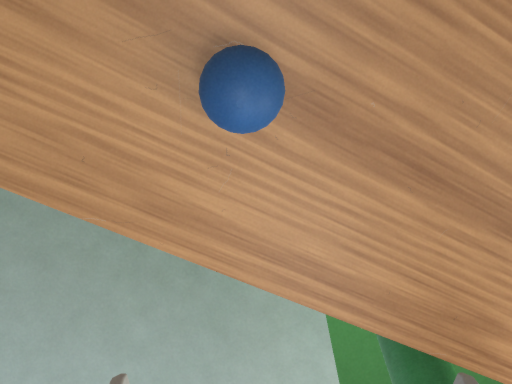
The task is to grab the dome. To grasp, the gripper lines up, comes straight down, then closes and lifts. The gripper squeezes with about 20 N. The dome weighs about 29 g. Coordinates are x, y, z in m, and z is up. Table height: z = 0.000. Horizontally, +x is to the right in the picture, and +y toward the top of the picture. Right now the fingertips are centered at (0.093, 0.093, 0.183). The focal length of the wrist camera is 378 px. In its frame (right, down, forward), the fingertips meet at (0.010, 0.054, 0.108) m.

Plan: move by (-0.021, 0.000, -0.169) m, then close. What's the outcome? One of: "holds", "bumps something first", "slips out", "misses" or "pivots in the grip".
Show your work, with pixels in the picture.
Open fingertips: (170, 144) and (309, 143)
Their height above the table: 0.015 m
Way in: clear.
Between the pads: nothing. They close 0.002 m to the side of it.
Answer: misses
